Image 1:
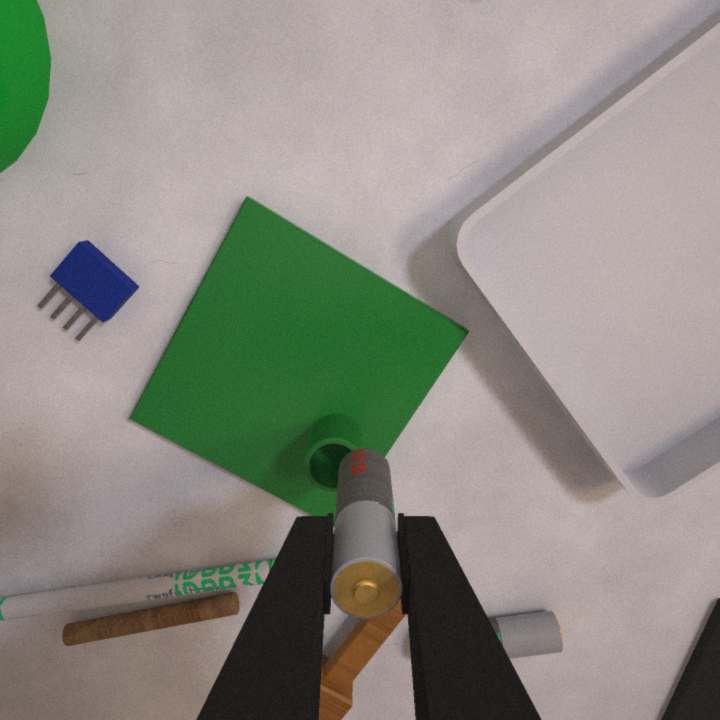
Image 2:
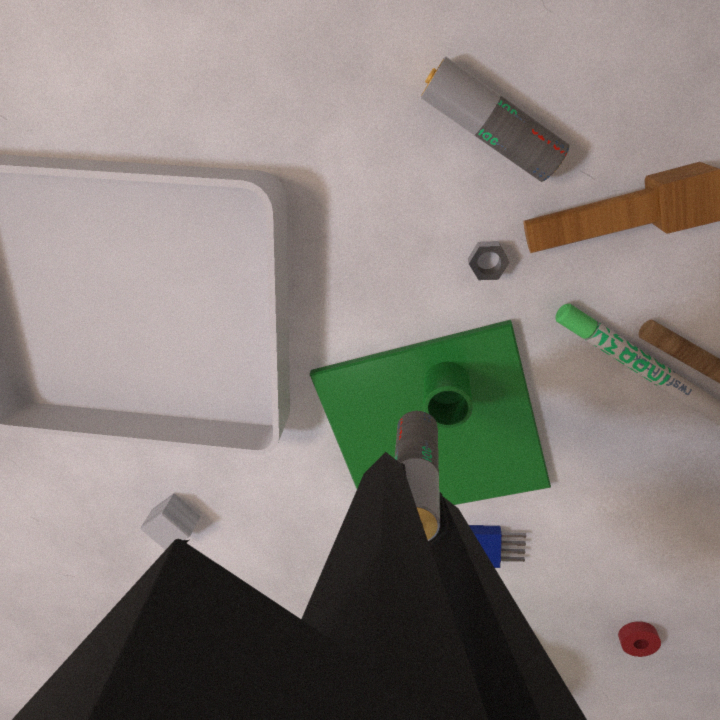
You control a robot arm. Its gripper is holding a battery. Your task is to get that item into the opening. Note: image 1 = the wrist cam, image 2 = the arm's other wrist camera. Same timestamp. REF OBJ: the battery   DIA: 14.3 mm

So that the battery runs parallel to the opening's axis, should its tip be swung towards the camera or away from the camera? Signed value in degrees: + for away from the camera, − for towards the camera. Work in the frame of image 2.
0

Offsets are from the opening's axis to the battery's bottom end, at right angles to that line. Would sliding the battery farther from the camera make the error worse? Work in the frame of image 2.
No

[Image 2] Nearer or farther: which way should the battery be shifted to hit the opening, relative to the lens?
Farther

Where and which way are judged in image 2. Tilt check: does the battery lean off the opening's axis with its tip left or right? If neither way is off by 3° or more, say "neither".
neither
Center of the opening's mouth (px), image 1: (334, 466)
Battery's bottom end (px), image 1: (364, 471)
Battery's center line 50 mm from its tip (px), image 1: (366, 590)
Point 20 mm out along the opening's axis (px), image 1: (330, 499)
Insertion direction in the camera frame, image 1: [0.00, -0.28, 0.96]
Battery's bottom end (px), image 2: (417, 427)
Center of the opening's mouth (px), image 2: (448, 408)
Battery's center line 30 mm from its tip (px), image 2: (415, 480)
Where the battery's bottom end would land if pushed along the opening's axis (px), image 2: (418, 404)
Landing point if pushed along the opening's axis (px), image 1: (364, 446)
